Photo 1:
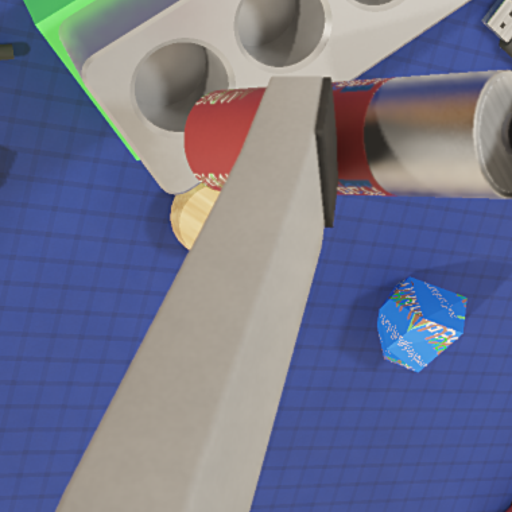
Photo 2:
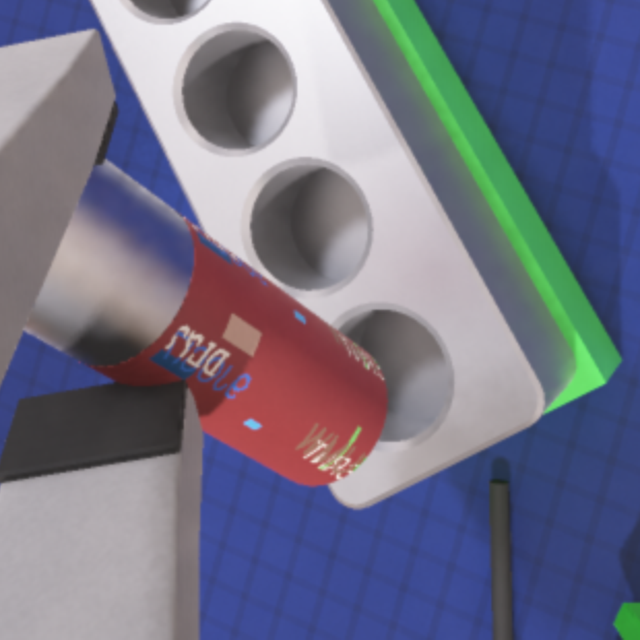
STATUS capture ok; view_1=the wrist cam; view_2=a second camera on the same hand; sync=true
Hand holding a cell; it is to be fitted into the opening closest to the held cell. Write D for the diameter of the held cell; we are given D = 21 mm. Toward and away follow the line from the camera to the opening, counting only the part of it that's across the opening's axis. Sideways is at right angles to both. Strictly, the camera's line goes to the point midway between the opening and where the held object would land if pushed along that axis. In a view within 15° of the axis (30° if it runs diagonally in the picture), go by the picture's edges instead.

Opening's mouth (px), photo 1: (184, 89)
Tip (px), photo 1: (223, 140)
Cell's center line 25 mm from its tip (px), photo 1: (311, 138)
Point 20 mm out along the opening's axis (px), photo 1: (205, 115)
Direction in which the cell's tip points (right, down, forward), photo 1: [-0.80, 0.02, 0.60]
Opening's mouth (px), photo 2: (382, 376)
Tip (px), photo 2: (324, 412)
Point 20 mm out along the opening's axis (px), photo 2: (347, 395)
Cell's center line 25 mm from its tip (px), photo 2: (227, 349)
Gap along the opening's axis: 34 mm
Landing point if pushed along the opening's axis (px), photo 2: (388, 377)
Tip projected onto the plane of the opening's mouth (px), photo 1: (184, 93)
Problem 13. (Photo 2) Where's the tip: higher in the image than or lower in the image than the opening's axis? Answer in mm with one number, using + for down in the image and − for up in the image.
1
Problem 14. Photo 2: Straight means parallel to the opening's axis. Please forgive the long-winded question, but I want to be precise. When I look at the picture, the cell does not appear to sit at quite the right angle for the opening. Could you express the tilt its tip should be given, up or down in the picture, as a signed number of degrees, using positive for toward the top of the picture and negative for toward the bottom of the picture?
+31.2°
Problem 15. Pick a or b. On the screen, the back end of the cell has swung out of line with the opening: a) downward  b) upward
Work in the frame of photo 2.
b
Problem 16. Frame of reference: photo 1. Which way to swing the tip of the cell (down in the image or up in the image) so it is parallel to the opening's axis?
Up
